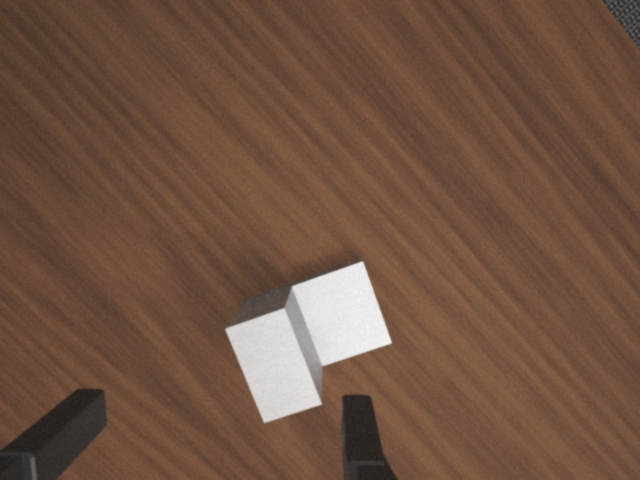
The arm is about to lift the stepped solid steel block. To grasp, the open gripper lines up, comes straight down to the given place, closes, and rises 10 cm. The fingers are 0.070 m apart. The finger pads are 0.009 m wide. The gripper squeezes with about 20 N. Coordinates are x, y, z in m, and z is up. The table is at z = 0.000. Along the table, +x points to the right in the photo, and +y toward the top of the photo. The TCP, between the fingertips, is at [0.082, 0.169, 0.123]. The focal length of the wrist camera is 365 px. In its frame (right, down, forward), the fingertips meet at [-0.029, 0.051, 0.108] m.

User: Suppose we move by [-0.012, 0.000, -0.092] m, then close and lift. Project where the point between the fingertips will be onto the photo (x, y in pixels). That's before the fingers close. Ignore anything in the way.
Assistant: [248, 308]

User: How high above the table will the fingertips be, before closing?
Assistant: 0.031 m

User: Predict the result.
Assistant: It slips out as the fingers close.
